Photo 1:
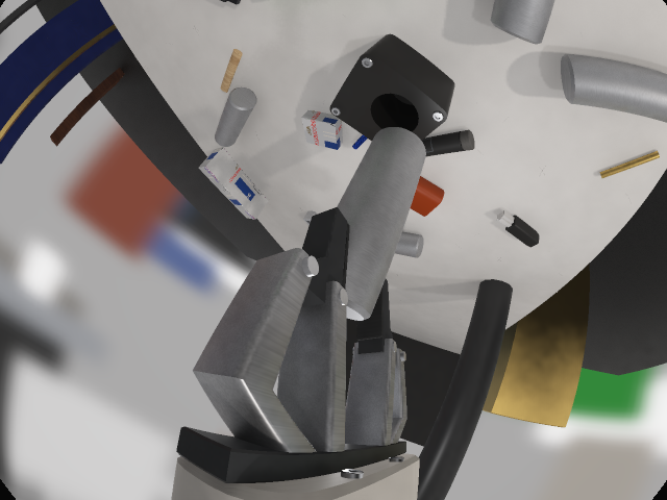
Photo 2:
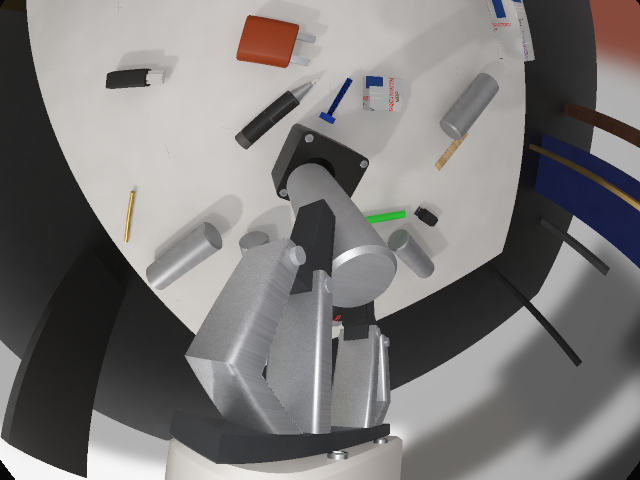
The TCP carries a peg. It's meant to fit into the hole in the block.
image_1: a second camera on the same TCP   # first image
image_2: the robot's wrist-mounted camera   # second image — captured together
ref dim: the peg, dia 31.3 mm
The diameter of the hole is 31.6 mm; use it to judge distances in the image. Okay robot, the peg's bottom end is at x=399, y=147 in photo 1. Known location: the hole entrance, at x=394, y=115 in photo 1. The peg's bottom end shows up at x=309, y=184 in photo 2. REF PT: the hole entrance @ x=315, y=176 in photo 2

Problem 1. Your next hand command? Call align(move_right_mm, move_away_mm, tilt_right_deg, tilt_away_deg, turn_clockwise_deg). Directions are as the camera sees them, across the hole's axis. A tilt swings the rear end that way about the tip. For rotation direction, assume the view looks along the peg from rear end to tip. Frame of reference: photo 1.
align(-11.7, -1.3, -1, 1, 0)
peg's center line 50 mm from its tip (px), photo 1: x=371, y=214
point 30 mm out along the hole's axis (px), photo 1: x=378, y=142
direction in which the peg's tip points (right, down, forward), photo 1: [0.40, -0.82, 0.40]
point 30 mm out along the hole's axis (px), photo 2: x=327, y=190
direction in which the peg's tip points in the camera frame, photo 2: [-0.24, -0.54, 0.81]
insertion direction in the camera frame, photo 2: [-0.27, -0.52, 0.81]
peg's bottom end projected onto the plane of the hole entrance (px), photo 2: x=301, y=173
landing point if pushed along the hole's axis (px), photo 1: x=410, y=125

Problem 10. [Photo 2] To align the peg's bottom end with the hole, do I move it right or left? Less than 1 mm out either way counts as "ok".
right

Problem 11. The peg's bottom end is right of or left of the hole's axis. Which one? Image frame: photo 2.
left
